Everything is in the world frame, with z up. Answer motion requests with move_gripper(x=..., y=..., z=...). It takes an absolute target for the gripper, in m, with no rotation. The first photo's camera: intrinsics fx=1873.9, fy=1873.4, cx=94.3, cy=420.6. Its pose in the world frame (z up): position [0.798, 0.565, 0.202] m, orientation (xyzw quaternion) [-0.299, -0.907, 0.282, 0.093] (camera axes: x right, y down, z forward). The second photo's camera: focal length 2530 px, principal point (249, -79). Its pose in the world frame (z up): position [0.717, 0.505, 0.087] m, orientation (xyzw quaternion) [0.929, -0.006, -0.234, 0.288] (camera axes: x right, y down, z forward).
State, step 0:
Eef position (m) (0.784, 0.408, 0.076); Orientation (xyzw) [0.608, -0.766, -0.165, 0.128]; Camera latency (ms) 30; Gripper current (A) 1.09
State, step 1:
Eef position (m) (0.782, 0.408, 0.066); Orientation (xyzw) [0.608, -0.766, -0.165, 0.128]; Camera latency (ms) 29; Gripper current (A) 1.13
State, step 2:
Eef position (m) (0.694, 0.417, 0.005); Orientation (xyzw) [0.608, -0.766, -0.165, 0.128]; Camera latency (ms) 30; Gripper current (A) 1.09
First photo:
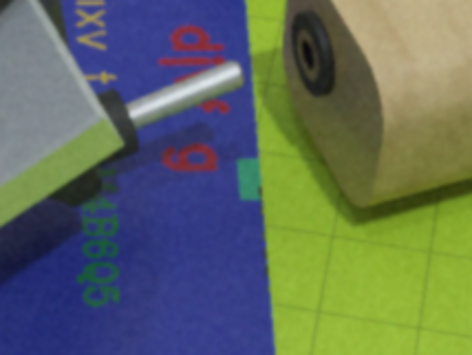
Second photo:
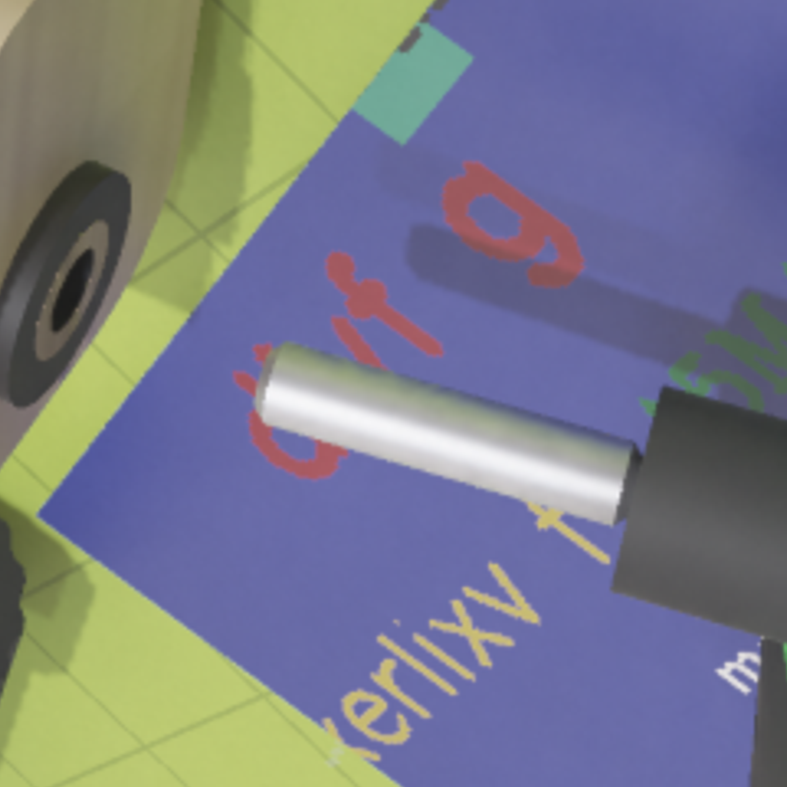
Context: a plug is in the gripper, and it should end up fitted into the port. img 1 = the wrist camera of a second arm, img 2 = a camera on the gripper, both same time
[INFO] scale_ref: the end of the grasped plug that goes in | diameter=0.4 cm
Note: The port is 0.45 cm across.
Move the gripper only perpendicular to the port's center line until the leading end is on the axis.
move_gripper(x=0.694, y=0.417, z=0.005)

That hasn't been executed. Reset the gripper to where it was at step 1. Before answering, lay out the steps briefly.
Now at (0.694, 0.417, 0.005)
Move by (0.088, -0.009, 0.061)
x: 0.694 + 0.088 = 0.782
y: 0.417 - 0.009 = 0.408
z: 0.005 + 0.061 = 0.066
Answer: move_gripper(x=0.782, y=0.408, z=0.066)

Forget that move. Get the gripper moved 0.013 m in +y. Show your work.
Now at (0.694, 0.417, 0.005)
Move by (0.000, 0.013, 0.000)
x: 0.694 + 0.000 = 0.694
y: 0.417 + 0.013 = 0.430
z: 0.005 + 0.000 = 0.005
Answer: move_gripper(x=0.694, y=0.430, z=0.005)
